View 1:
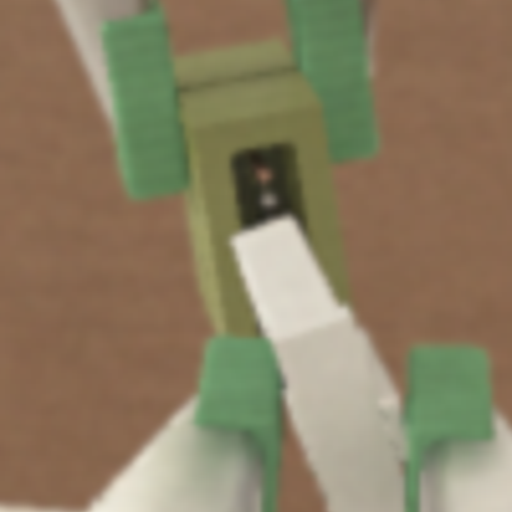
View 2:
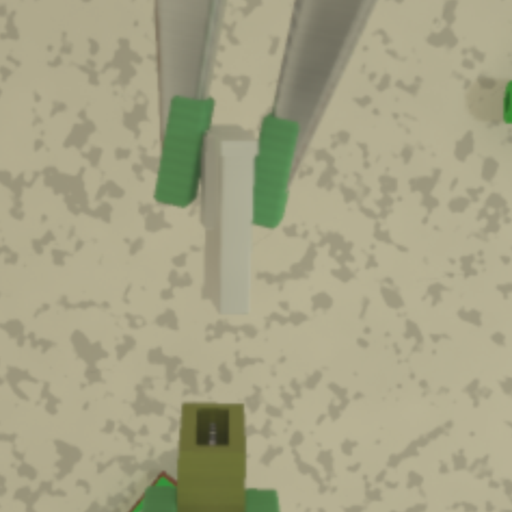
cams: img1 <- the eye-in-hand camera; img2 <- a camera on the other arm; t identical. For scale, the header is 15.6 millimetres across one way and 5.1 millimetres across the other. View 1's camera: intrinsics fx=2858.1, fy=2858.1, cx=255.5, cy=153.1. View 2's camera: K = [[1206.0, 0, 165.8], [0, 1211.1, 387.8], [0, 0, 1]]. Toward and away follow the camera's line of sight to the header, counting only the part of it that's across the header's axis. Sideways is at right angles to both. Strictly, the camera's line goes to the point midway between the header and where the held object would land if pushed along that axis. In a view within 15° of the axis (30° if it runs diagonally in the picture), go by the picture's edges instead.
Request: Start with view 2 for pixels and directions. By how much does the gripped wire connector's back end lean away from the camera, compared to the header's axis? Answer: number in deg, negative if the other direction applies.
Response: 0.0
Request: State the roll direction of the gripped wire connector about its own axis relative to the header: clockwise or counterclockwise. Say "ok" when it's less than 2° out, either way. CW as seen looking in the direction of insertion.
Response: Counterclockwise
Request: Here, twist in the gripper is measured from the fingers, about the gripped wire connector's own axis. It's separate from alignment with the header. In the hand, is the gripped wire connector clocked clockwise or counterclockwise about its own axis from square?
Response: Counterclockwise
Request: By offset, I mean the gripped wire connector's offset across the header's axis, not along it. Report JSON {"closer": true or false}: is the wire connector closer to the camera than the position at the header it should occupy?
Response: {"closer": true}
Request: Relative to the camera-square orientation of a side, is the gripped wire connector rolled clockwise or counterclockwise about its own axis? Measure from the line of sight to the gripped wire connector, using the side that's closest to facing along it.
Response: Counterclockwise
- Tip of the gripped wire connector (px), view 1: (294, 322)
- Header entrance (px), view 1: (277, 243)
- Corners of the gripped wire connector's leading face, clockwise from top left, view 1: (231, 236), (292, 214), (356, 406), (295, 427)
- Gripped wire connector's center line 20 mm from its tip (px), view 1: (340, 423)
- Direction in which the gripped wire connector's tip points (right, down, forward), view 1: [-0.13, -0.26, 0.96]
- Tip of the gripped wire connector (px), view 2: (225, 300)
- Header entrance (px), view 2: (212, 426)
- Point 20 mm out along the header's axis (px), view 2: (215, 299)
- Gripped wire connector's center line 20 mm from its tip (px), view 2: (229, 163)
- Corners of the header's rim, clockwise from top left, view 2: (197, 407), (229, 408), (229, 446), (194, 445)
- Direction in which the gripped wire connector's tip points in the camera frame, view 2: [-0.01, 0.94, 0.34]
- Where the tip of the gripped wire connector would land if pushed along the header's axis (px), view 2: (222, 428)
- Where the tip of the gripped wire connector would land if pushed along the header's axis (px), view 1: (256, 238)
